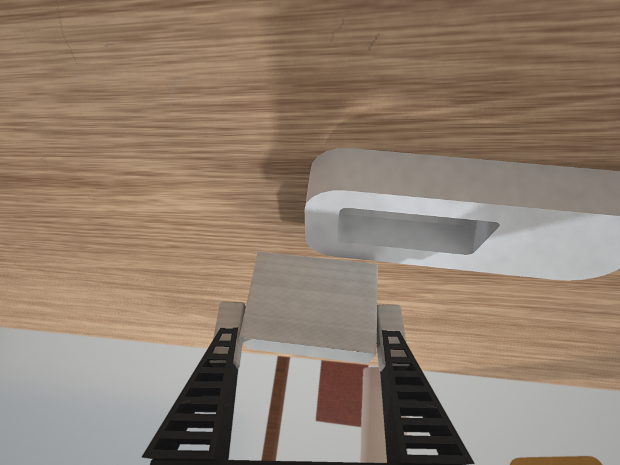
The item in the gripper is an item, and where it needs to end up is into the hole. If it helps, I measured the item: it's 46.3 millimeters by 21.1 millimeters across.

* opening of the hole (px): [410, 233]
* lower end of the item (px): [316, 268]
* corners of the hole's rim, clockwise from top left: [340, 207], [503, 222], [471, 255], [335, 241]
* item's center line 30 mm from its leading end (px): [307, 345]
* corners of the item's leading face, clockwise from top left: [256, 251], [378, 264], [370, 284], [263, 272]
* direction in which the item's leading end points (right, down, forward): [0.12, -0.87, 0.49]
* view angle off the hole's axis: 60°
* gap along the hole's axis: 2.5 mm
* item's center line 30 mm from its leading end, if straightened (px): [307, 345]
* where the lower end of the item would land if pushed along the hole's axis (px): [317, 262]

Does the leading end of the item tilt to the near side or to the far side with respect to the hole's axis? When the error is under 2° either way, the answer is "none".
none

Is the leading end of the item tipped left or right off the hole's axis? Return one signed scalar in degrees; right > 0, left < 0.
0

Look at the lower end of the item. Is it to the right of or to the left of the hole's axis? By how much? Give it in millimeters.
left, 32.6 mm

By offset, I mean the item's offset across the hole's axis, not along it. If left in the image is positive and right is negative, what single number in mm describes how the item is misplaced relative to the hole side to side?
+32.6 mm

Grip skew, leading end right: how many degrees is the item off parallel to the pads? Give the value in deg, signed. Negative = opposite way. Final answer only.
6

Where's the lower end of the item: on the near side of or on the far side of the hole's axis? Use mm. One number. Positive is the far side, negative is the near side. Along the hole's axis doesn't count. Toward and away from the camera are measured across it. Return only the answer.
27.9
